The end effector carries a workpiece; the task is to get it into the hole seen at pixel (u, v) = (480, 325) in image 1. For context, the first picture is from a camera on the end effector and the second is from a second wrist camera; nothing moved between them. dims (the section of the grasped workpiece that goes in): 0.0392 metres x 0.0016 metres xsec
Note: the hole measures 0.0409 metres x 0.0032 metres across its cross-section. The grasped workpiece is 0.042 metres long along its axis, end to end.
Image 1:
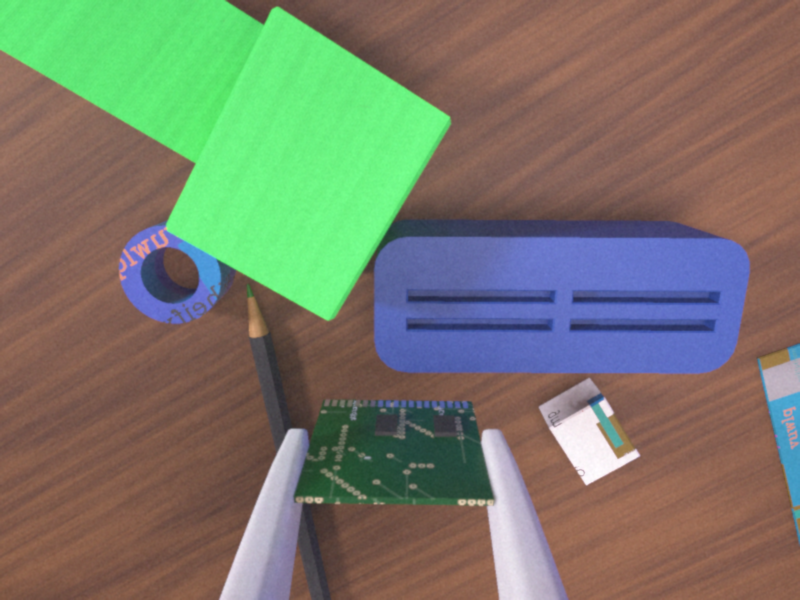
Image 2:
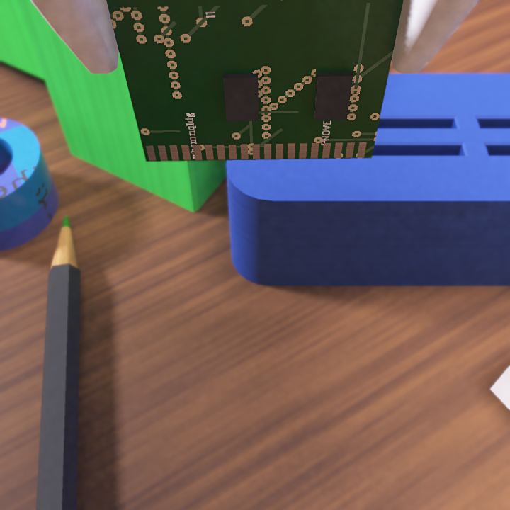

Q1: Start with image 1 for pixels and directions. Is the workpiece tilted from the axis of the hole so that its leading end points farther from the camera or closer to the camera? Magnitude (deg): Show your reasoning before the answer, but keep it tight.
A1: Leading end at (397, 402)
30 mm back along its center line: (394, 466)
If it were straight, that would be at (397, 465)
The difference has a component of 0.5 px farther from the camera
At about 4.11 px/mm, that's 0.5 / 4.11 = 0.1 mm
Its rear end leans asin(0.1 / 30) = 0° that way
Answer: 0°

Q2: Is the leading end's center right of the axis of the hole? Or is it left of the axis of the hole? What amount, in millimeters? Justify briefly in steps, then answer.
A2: Leading end at (397, 402), hole at (480, 325)
Gap along the axis ≈ 14.5 mm
Pushed straight in, it lands at (397, 380)
Its miss has a component of 91.5 px left
Scale that way ≈ 3.52 px/mm
Offset = 91.5 / 3.52 = 26.0 mm
Answer: Left, 26.0 mm

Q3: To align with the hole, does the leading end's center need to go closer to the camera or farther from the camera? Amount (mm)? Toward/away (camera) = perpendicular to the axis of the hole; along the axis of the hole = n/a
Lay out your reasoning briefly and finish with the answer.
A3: Image 1: leading end at (397, 402), hole at (480, 325)
Image 2: leading end at (258, 157), hole at (367, 148)
Let g be the gap along the axis, d the offset away from image 1's camera, and s the offset to the right in image 1
s ≈ -26.0 mm
In image 1 it looks 10.5 mm out along the axis: 0.35 g + 0.91 d + 0.21 s = 10.5
In image 2 it looks -4.8 mm out along the axis: 0.73 g - 0.62 d + 0.3 s = -4.8
Solving: g = 14.3 mm, d = 12.0 mm
Answer: Closer, 12.0 mm

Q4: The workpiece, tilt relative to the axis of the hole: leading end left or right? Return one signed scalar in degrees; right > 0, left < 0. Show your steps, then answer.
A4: Leading end at (397, 402)
30 mm back along its center line: (394, 466)
If it were straight, that would be at (397, 465)
The difference has a component of 3.1 px left
At about 4.63 px/mm, that's 3.1 / 4.63 = 0.7 mm
Its rear end leans asin(0.7 / 30) = 1° that way, so its leading end points right
Answer: 1
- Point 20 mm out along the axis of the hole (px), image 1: (491, 351)
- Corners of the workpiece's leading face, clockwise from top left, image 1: (323, 398), (471, 400), (471, 406), (324, 404)
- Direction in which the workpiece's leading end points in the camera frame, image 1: [0.02, -0.29, 0.96]
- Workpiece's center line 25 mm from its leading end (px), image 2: (255, 31)
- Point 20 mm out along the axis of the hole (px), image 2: (384, 69)
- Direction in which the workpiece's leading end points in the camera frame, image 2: [0.02, 0.57, 0.82]
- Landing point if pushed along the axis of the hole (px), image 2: (258, 210)

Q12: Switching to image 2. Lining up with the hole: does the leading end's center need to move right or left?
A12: Right

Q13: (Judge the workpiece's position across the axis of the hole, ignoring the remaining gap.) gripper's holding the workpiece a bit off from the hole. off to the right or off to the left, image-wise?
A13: to the left

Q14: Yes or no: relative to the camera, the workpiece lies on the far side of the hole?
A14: No

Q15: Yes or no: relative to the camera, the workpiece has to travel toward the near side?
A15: No
